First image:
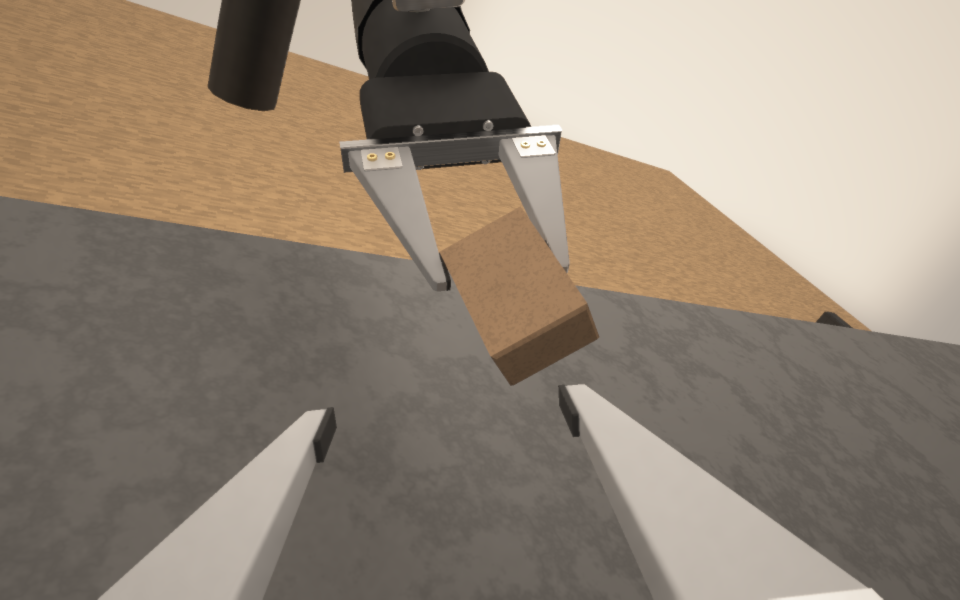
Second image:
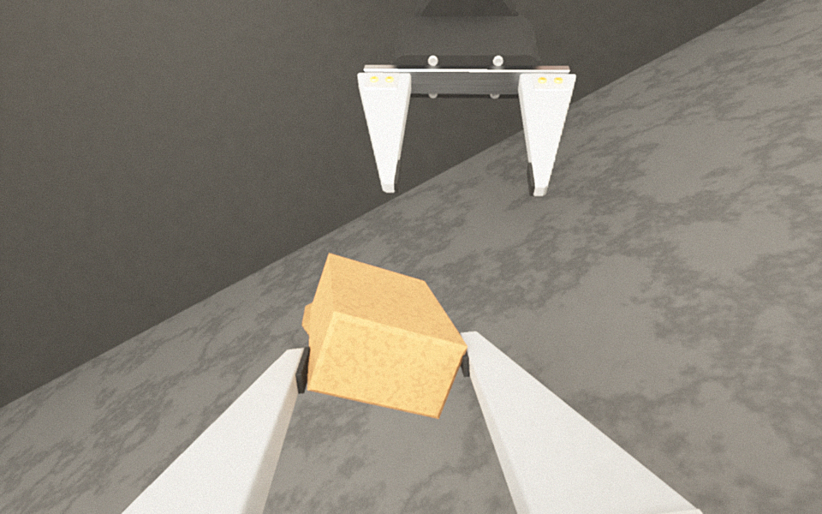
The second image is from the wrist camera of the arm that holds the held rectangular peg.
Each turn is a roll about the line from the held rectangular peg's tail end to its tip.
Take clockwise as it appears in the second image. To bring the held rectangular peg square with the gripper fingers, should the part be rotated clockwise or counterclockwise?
counterclockwise

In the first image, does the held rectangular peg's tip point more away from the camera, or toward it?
toward

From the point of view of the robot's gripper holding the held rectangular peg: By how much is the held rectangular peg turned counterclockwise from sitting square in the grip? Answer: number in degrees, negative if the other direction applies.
-24

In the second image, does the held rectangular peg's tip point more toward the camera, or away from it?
away

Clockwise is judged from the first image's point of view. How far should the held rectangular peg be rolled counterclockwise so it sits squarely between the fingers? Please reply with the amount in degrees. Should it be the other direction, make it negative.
-24

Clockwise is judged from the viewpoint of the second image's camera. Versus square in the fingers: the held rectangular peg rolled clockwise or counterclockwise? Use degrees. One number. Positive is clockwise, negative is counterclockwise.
24
